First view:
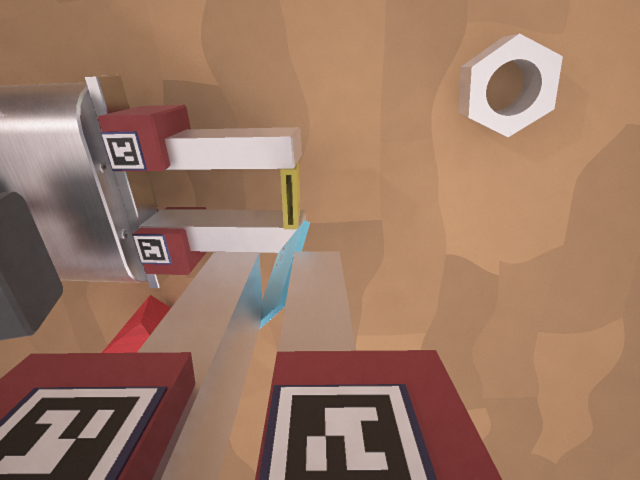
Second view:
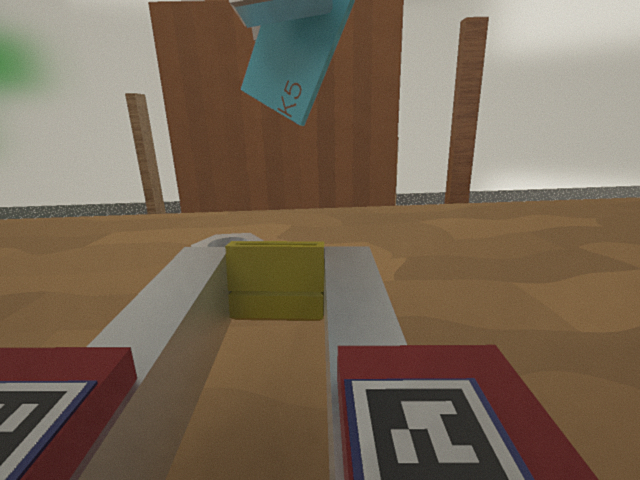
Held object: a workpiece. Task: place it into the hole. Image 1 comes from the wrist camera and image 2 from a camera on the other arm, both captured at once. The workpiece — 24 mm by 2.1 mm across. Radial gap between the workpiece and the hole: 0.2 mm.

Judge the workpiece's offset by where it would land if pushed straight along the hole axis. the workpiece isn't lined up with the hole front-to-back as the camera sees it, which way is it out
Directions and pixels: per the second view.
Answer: back, away from the camera
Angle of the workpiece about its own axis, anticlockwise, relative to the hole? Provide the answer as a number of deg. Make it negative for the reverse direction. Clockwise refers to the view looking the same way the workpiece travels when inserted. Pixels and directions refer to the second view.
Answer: -30
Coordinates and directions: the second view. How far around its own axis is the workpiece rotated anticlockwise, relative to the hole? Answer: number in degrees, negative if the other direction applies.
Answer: -30
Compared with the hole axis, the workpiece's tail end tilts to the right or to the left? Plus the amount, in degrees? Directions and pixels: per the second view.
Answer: right, 22 degrees
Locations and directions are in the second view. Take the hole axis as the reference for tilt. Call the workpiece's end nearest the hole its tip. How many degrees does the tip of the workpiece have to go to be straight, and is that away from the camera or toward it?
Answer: 17°, toward the camera
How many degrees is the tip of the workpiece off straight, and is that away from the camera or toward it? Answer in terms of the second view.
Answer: 17°, away from the camera
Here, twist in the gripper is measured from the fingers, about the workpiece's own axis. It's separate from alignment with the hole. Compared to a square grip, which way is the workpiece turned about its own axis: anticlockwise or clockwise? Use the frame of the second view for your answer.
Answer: clockwise
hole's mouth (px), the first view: [289, 200]
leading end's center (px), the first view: [293, 238]
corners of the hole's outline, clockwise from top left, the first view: [285, 175], [291, 175], [293, 225], [288, 225]
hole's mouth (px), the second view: [276, 243]
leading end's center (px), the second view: [271, 107]
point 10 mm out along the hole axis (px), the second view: [275, 210]
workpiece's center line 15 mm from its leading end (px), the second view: [290, 53]
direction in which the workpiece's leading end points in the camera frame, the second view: [-0.40, 0.82, 0.42]
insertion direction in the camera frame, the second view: [0.00, 0.97, 0.22]
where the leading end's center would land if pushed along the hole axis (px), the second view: [275, 240]
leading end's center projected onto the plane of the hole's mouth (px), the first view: [298, 199]
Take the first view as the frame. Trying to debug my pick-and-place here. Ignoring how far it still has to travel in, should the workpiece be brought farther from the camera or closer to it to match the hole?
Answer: Farther
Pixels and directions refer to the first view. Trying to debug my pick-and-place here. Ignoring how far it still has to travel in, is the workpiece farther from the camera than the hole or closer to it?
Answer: Closer
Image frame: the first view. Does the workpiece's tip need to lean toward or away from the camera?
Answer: It needs to lean away from the camera.
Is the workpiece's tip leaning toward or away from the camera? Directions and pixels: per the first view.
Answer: It's leaning toward the camera.
